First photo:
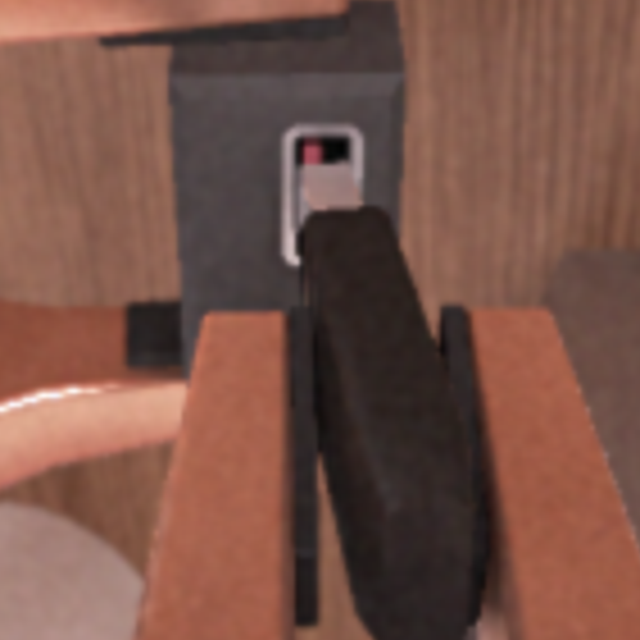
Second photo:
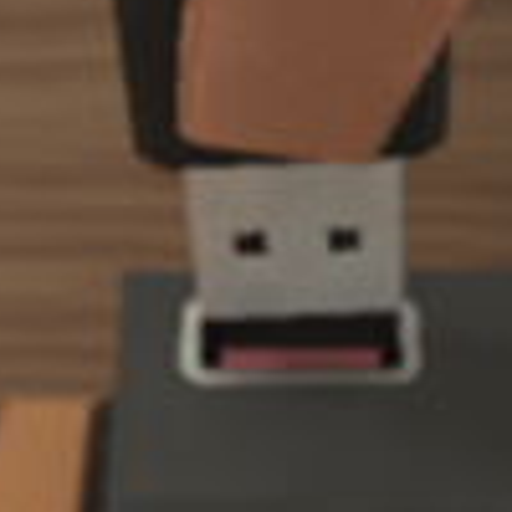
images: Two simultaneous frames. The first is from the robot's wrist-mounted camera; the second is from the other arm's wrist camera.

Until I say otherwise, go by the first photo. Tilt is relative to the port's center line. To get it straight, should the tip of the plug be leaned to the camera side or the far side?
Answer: Lean it 3° to the camera side.
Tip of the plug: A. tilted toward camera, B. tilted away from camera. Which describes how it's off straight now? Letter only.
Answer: B
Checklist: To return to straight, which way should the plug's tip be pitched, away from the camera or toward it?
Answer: The tip should be pitched 3° toward the camera.
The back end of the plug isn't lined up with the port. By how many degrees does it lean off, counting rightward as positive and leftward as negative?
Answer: +7°
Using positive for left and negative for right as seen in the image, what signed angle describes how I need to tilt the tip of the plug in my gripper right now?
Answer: -7°
